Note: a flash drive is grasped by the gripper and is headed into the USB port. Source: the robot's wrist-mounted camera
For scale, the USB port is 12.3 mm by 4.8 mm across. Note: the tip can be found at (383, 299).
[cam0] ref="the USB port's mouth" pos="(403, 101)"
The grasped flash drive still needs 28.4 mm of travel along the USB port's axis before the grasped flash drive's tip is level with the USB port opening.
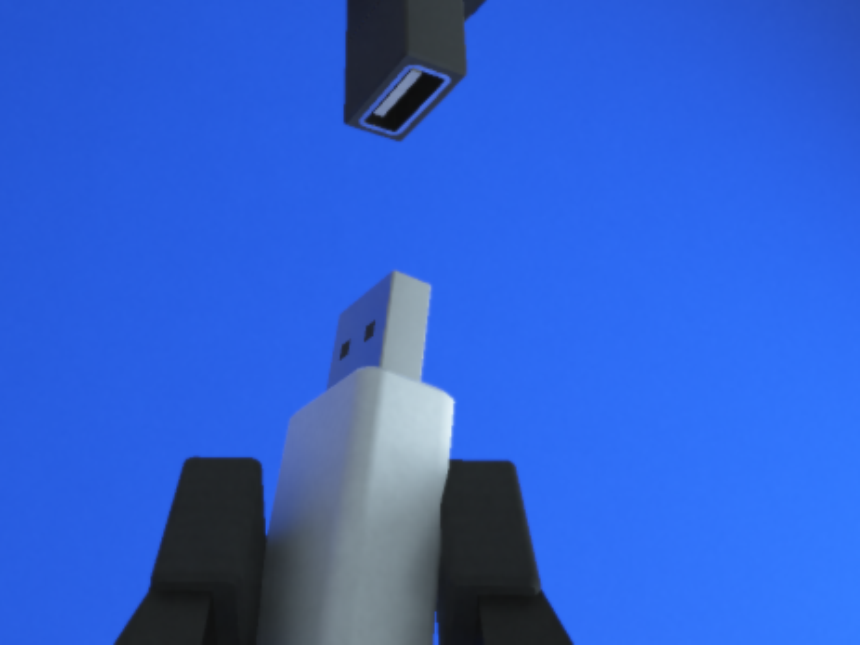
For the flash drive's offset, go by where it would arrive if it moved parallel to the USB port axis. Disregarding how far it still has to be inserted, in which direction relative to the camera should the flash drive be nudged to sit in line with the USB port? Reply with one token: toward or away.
away

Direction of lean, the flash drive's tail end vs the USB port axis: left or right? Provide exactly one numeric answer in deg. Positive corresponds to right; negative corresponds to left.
-7

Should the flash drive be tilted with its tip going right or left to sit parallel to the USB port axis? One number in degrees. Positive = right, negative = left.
-7

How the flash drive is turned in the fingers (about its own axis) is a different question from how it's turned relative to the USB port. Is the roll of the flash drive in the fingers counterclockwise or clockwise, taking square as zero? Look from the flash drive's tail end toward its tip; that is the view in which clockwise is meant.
Clockwise

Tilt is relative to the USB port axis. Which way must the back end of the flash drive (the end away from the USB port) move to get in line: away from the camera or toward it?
Away from the camera

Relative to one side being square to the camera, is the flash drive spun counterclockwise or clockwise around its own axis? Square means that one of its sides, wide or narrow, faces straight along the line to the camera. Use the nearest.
Clockwise

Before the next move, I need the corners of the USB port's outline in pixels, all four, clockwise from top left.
(411, 66), (446, 79), (395, 132), (362, 122)

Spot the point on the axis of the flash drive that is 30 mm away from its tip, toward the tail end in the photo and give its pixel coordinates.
(339, 604)

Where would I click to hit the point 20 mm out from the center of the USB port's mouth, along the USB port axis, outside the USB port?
(405, 243)

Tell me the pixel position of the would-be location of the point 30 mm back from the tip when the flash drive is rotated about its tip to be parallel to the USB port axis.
(384, 613)

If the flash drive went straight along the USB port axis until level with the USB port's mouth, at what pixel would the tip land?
(383, 84)
